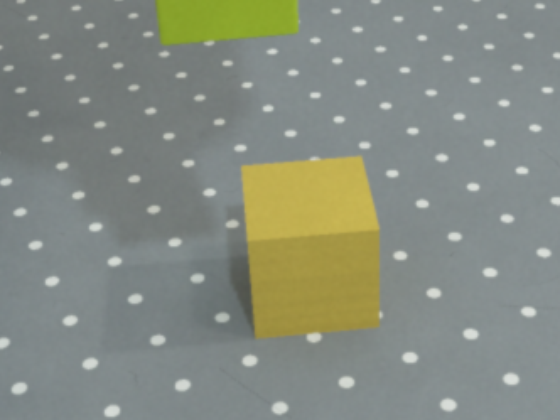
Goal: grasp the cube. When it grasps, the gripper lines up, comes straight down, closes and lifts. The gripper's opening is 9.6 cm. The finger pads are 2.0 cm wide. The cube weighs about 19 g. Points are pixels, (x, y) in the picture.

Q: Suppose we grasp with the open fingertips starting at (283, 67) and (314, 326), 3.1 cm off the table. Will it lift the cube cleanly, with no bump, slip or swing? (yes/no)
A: no
